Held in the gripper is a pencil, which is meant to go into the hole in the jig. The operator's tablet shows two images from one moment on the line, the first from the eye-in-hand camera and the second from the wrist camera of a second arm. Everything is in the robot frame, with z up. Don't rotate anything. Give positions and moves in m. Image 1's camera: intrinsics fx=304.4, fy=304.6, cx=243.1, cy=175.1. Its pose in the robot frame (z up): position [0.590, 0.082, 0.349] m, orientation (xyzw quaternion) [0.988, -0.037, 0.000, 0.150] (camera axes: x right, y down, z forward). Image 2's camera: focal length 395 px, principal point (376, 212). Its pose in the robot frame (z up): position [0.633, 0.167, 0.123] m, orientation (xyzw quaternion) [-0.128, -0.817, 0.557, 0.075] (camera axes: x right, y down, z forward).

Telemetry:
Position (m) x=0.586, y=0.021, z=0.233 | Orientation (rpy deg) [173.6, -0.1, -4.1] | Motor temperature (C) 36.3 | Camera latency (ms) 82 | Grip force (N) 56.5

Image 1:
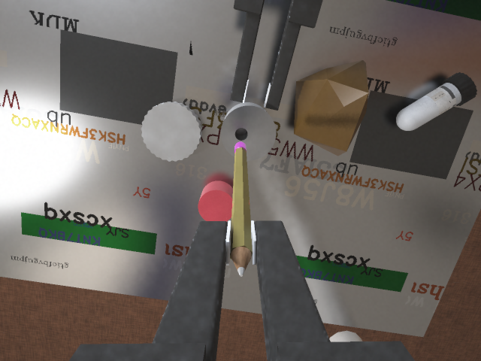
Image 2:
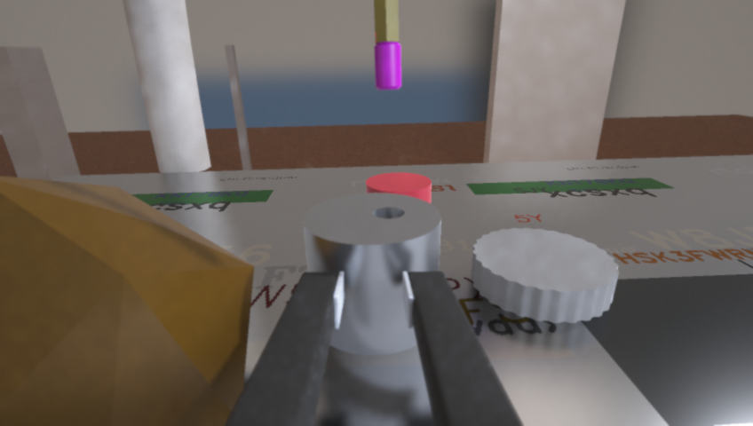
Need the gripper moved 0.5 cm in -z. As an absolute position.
x=0.586, y=0.021, z=0.228
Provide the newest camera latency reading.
82 ms
